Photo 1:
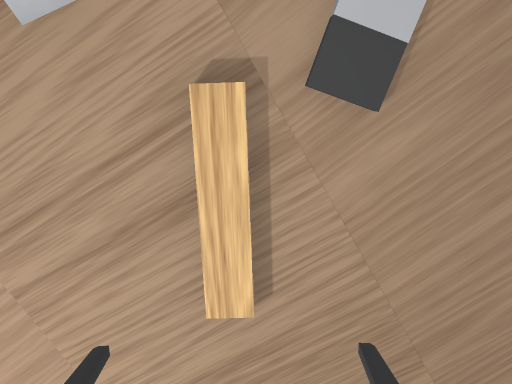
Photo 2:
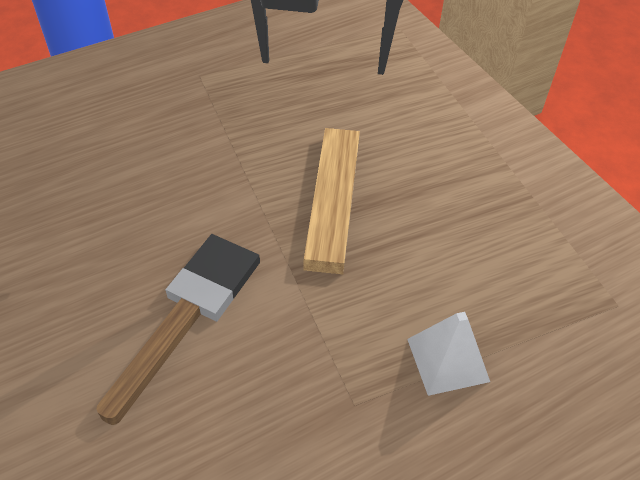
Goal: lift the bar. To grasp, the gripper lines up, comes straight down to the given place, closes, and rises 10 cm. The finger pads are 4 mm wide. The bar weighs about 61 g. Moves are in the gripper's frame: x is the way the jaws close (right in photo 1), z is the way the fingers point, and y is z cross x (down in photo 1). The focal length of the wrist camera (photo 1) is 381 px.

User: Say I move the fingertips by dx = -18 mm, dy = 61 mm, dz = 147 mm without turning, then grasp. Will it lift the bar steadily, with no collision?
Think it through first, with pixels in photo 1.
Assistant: Open fingertips: (167, 294) and (282, 293)
Their height above the table: 4 mm
Way in: clear.
The fingers overlap it by 13 mm from their tips.
Width at the pads: 35 mm
Once gripped, the pads press on it head-on.
Weight: about 61 g
Center of mass: (225, 206), 72 mm horizontally from the middle of where it's gripped
The pads can hold that.
Answer: Yes.

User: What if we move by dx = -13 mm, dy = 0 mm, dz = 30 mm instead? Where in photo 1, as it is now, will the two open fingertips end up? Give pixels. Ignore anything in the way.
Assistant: (105, 305) and (310, 303)

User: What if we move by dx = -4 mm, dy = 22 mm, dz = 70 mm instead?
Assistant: (154, 301) and (315, 299)

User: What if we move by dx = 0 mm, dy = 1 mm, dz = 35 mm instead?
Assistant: (139, 300) and (338, 297)

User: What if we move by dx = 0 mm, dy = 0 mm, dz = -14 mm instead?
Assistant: (93, 378) and (369, 375)

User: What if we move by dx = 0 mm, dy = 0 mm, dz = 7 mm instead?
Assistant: (116, 338) and (353, 335)

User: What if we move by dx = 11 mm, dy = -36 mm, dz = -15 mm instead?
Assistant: (113, 278) and (414, 274)

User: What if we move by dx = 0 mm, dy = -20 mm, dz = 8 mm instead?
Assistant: (111, 287) and (355, 284)
